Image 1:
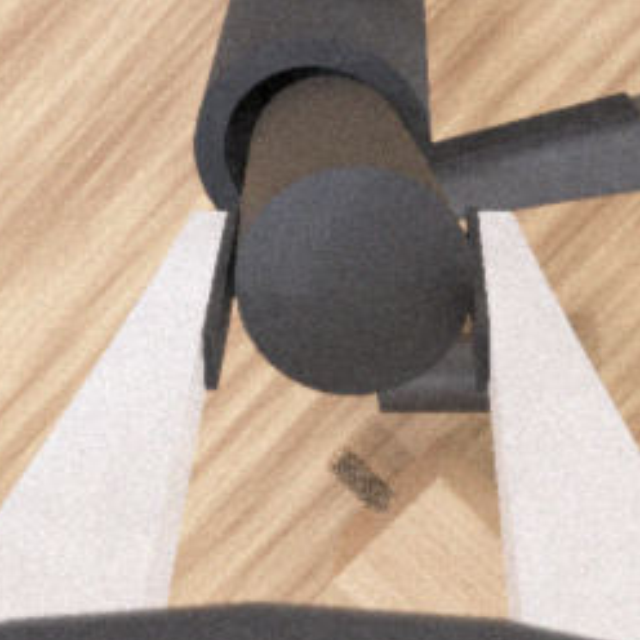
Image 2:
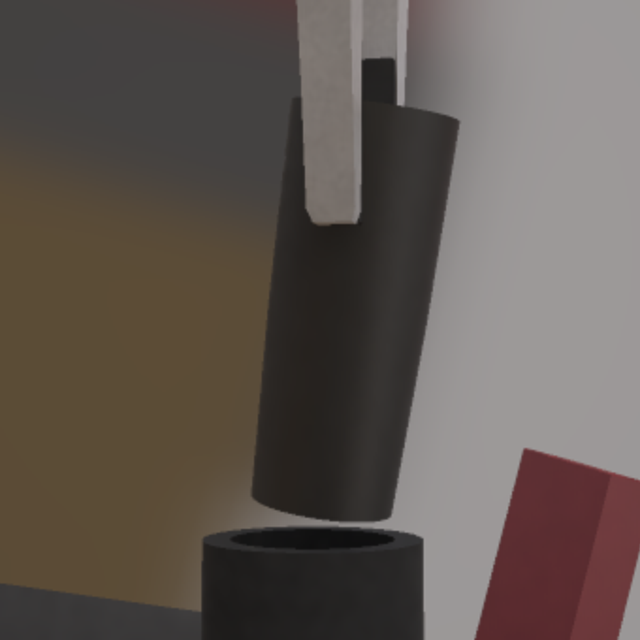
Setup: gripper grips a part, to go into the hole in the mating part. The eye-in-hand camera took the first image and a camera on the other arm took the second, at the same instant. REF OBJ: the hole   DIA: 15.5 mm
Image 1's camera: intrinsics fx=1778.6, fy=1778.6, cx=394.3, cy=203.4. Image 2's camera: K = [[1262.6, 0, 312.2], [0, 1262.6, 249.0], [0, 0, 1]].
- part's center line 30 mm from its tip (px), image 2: [365, 182]
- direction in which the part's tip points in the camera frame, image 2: [-0.14, 0.99, 0.02]
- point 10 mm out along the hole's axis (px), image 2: [312, 430]
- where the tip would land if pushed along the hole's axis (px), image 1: [329, 136]
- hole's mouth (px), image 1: [312, 149]
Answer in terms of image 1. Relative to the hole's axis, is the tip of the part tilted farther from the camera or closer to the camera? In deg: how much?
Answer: farther, 10°
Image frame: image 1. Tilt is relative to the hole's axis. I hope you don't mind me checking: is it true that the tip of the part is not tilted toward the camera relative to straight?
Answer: Yes
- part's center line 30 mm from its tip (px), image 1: [349, 253]
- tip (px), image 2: [321, 503]
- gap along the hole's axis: 3 mm
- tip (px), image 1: [328, 151]
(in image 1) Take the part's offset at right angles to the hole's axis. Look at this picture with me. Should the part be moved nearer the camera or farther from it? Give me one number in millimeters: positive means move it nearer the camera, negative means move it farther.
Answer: -1 mm
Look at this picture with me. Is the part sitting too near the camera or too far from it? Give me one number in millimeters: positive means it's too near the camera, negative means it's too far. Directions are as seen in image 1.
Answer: +1 mm
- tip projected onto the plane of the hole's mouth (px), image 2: [321, 540]
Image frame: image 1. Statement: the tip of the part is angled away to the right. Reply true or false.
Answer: false
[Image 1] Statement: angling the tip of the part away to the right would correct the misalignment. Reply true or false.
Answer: true
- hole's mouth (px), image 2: [312, 538]
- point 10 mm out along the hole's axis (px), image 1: [307, 196]
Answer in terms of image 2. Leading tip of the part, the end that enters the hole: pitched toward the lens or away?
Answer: Away
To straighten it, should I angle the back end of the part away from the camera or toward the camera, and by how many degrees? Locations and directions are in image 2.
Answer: Away from the camera, 7 degrees
